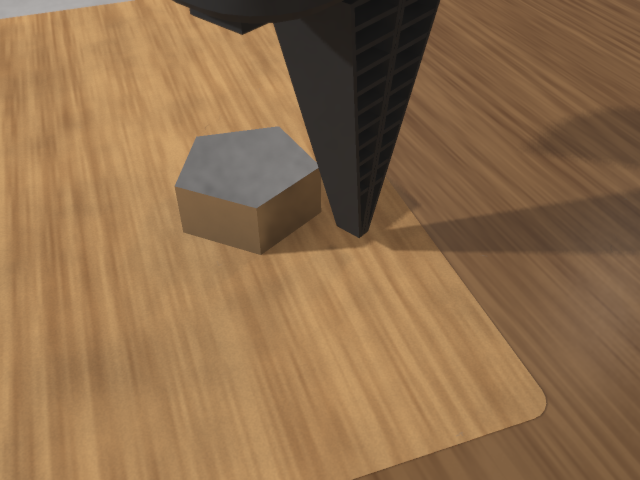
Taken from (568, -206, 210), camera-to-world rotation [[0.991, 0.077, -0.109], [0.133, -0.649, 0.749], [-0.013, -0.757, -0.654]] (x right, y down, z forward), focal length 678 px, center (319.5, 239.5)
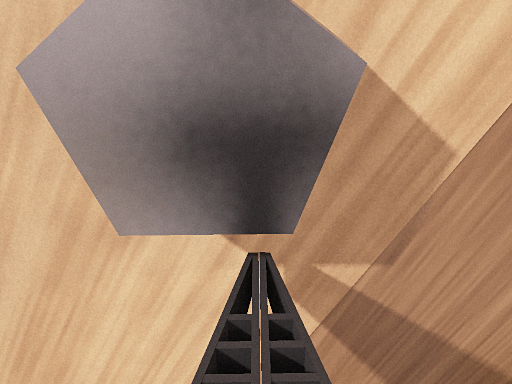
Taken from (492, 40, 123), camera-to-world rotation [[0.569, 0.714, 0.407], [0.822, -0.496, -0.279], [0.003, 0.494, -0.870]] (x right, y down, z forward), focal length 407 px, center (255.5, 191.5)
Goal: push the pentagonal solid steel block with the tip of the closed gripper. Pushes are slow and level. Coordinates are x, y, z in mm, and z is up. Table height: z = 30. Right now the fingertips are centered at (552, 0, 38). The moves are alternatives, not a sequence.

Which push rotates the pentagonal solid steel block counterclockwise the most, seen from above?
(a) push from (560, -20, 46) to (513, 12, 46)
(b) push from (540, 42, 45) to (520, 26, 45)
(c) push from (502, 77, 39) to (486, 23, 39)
(c)

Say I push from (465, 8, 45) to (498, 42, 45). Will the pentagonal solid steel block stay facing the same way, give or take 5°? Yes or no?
No

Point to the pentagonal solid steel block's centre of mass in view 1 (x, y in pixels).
(247, 186)

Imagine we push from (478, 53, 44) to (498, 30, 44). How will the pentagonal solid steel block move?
It slides along with almost no turn.

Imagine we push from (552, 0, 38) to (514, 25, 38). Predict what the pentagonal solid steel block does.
It slides, and turns counterclockwise by about 15° (seen from above).

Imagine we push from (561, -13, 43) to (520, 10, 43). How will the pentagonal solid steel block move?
It slides along with almost no turn.
